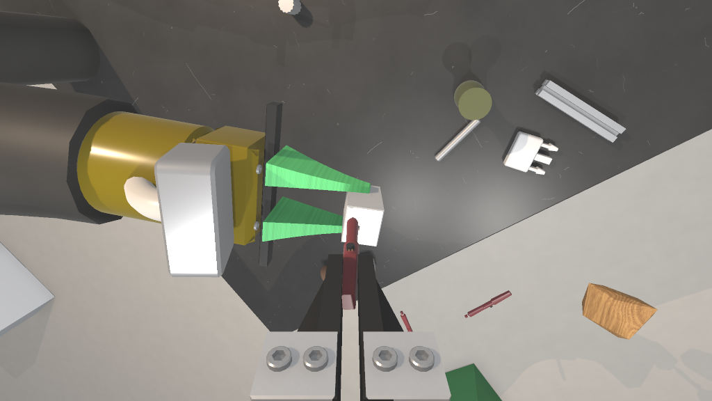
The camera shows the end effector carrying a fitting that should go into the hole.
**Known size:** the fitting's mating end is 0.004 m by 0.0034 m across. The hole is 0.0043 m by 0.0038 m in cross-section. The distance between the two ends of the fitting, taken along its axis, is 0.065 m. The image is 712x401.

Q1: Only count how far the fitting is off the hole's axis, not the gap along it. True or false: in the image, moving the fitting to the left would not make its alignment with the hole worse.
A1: False
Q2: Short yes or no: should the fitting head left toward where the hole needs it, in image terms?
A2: No
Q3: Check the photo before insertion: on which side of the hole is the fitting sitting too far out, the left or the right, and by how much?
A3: The left, 1.6 mm
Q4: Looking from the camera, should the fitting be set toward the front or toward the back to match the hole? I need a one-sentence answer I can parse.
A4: It should be set toward the back.
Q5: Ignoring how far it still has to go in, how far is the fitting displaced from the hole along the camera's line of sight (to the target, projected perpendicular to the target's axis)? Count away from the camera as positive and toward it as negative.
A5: -8.4 mm
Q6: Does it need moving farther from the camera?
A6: Yes.
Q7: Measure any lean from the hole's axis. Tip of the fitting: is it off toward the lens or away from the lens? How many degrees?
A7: Away from the lens, 5°
